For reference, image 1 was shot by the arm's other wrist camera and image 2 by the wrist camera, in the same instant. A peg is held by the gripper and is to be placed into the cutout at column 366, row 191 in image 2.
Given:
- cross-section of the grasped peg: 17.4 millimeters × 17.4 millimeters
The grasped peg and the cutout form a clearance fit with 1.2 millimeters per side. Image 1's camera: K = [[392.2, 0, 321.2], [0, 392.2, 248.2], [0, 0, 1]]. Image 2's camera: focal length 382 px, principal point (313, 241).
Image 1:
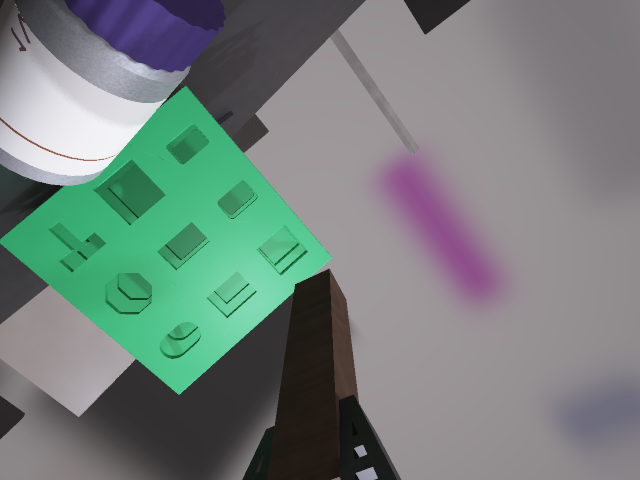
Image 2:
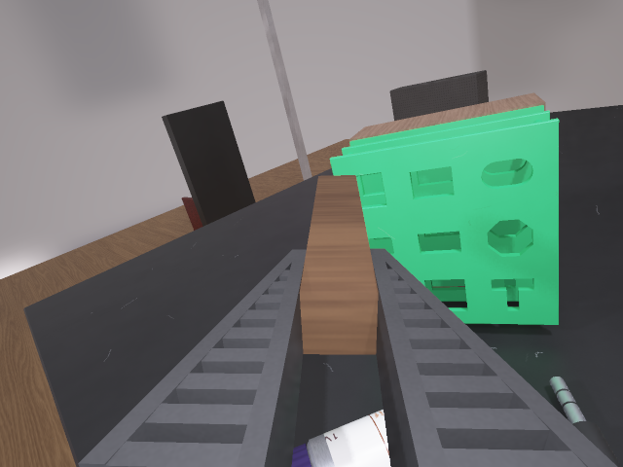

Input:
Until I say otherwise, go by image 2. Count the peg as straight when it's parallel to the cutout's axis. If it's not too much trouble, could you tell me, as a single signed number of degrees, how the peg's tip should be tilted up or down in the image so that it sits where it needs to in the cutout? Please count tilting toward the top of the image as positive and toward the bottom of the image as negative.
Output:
+4°
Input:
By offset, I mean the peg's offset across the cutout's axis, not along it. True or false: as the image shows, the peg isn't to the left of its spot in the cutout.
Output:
False
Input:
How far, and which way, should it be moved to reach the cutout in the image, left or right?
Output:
4.6 mm right
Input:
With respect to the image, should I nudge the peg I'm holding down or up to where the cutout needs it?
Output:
down
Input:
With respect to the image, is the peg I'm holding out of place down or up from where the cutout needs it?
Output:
up
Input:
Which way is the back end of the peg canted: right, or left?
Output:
It's canted right.
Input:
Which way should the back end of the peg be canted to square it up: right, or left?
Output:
It should be canted left.
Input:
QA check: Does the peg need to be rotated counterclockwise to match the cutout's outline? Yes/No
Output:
Yes
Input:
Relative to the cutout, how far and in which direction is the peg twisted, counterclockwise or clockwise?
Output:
It's twisted 12° clockwise.
